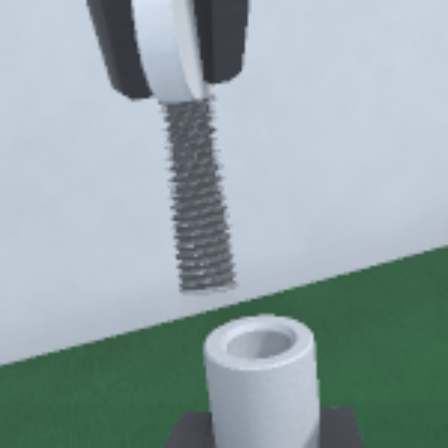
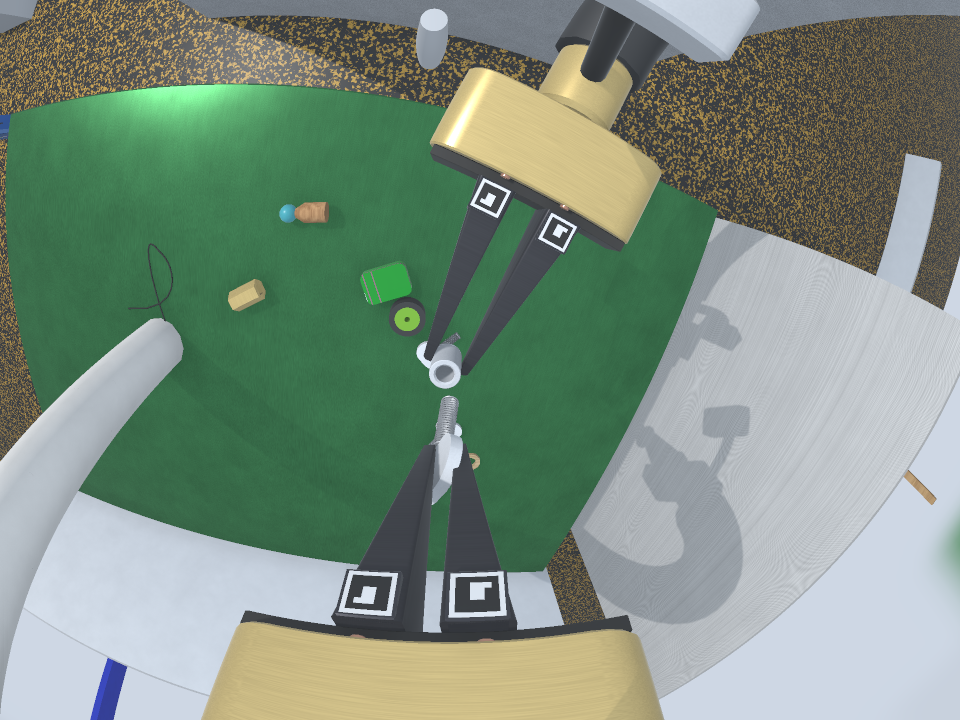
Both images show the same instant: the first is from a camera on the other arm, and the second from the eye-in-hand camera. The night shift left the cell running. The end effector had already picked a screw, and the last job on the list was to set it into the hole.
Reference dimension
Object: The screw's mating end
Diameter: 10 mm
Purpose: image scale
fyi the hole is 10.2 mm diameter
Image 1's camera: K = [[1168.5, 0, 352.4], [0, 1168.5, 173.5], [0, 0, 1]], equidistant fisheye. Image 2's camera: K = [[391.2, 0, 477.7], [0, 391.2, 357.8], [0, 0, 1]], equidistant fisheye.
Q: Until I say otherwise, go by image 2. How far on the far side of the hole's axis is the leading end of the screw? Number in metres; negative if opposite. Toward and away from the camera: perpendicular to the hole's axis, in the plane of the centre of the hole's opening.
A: +0.014
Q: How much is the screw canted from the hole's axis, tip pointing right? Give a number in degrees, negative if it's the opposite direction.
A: +2
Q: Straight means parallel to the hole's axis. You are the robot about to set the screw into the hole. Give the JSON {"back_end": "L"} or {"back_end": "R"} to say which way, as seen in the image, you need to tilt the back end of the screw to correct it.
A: {"back_end": "R"}
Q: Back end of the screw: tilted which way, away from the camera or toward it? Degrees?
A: Away from the camera, 17°
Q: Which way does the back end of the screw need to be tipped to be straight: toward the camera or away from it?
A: The back end needs to be tipped toward the camera.
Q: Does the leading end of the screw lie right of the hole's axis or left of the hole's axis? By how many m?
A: Right, 0.005 m
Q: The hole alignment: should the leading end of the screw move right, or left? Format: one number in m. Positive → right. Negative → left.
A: -0.005
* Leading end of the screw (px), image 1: (208, 289)
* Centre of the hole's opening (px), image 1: (258, 340)
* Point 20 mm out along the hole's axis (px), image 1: (246, 222)
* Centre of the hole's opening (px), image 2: (444, 374)
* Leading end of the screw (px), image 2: (450, 401)
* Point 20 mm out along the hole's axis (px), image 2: (442, 392)
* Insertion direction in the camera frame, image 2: [-0.02, -0.39, 0.92]
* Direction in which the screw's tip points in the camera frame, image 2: [0.07, -0.64, 0.76]
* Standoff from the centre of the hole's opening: 0.003 m
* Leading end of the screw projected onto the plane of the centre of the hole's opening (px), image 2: (450, 398)
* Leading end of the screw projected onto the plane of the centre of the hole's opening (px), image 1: (210, 307)
